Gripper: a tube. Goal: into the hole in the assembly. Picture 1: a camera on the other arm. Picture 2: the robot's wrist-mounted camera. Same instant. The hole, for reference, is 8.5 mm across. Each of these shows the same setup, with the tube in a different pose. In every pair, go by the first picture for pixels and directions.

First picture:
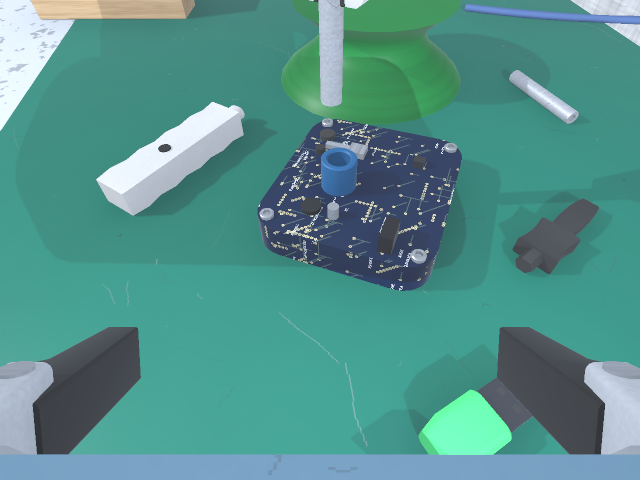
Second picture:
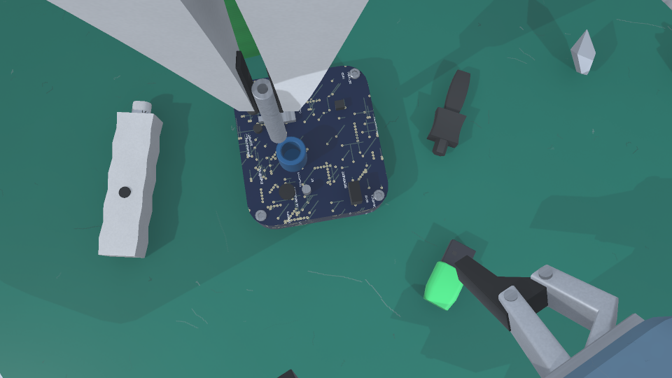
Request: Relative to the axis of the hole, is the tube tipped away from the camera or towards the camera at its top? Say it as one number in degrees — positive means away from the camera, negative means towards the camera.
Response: 0
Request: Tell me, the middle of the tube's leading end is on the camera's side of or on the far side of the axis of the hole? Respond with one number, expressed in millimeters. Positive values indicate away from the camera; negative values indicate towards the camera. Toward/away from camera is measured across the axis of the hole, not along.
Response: +1.6
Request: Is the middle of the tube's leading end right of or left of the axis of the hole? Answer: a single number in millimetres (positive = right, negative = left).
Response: -2.8
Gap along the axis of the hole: 21.6 mm

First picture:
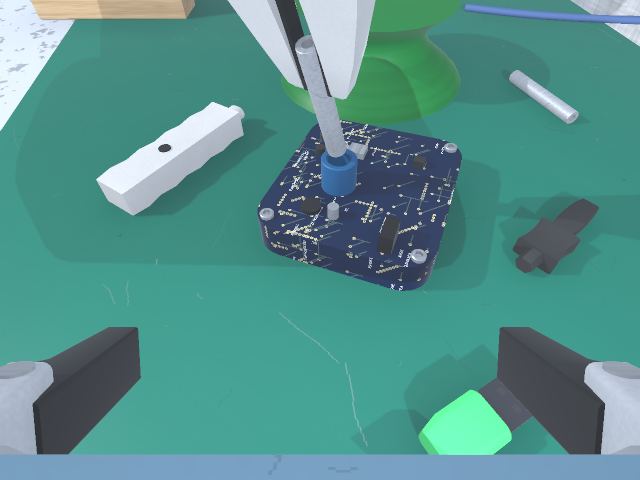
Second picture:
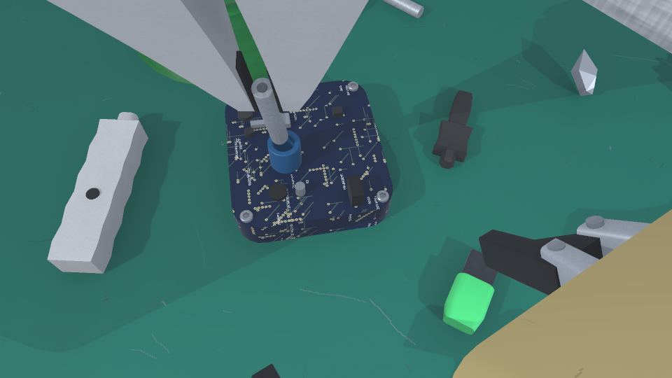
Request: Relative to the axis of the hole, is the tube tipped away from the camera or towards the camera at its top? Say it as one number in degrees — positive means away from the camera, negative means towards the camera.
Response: -17
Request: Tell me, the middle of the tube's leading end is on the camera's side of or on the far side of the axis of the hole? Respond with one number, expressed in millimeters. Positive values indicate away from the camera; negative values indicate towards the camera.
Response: +1.5
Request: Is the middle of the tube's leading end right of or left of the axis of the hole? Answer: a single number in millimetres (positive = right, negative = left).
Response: -0.9
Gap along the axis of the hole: 2.6 mm

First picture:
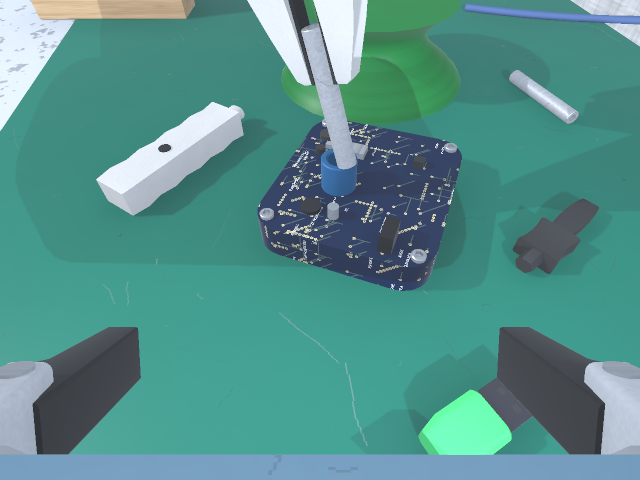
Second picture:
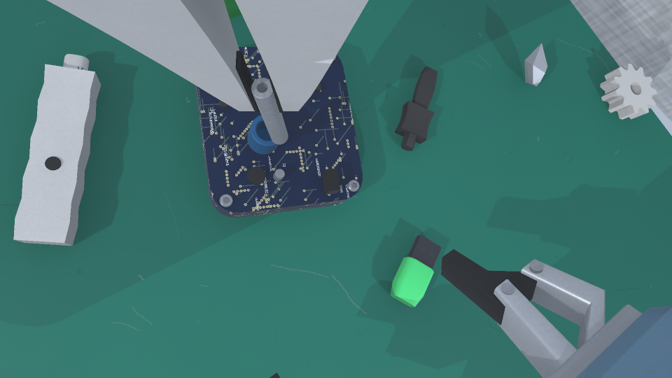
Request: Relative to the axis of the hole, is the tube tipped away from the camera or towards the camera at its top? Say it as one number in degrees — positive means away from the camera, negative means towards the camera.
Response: +8
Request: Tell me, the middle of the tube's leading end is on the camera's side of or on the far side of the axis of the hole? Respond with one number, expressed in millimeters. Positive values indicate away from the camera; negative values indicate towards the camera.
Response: -4.6
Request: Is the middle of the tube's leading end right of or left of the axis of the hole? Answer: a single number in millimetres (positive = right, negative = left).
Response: +2.9
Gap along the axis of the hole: 1.1 mm

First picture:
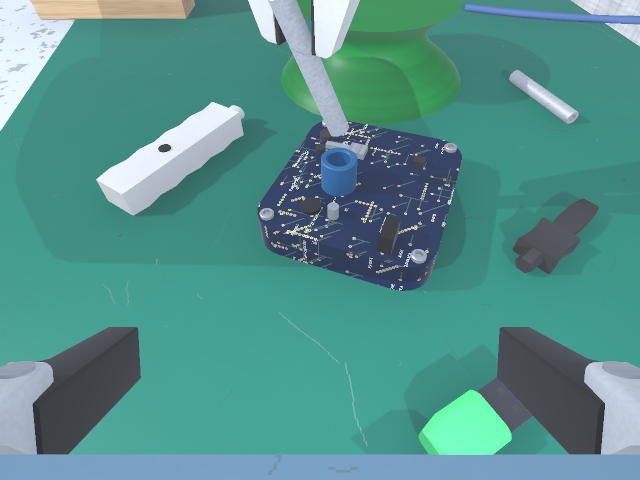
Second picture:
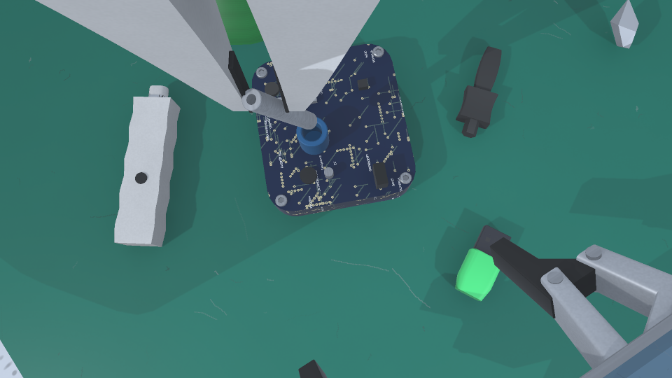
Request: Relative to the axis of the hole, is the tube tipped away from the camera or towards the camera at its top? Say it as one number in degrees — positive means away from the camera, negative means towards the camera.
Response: -1
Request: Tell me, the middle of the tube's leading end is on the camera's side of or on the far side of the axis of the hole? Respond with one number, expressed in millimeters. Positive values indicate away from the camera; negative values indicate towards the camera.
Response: 0.0
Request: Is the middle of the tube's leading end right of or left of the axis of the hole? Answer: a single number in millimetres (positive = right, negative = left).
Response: -0.1
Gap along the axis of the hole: 11.8 mm

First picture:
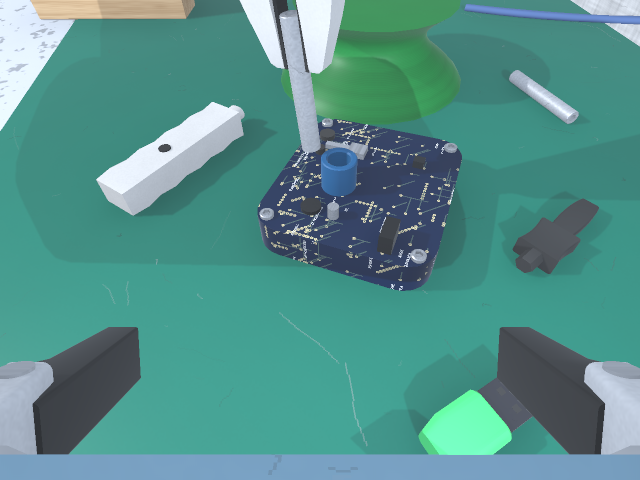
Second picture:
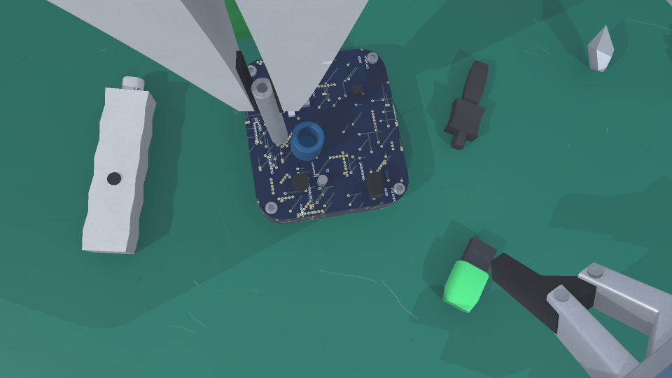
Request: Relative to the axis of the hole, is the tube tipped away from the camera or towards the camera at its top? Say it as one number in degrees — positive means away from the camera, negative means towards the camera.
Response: +4
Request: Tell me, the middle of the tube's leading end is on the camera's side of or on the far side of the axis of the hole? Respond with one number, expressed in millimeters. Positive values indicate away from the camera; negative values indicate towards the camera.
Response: +5.4
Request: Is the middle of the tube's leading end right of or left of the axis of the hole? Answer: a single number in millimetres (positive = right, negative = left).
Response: -10.0
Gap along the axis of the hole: 0.9 mm
